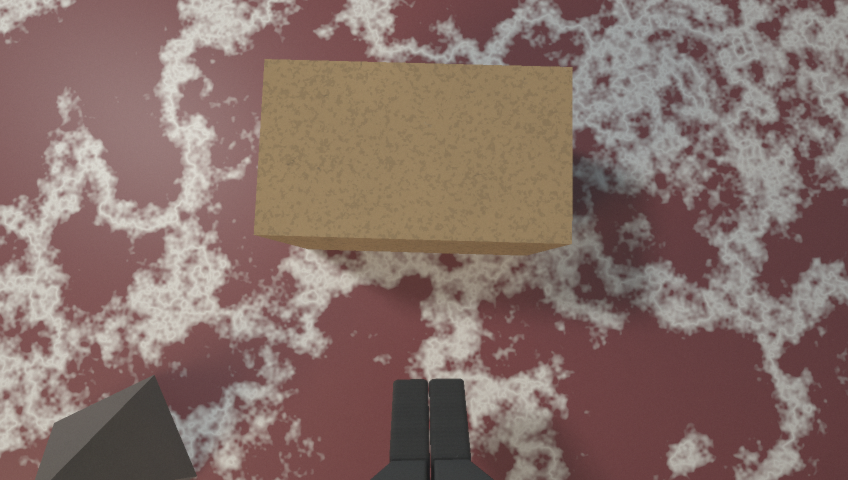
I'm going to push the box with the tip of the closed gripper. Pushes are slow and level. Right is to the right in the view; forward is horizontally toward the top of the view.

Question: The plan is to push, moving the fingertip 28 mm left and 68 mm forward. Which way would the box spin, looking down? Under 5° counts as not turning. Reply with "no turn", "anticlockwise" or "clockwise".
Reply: clockwise

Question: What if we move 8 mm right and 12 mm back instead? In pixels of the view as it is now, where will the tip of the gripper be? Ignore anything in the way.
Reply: (455, 447)

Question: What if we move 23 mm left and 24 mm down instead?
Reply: (363, 387)

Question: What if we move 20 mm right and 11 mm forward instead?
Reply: (497, 367)

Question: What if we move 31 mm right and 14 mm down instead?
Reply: (523, 394)
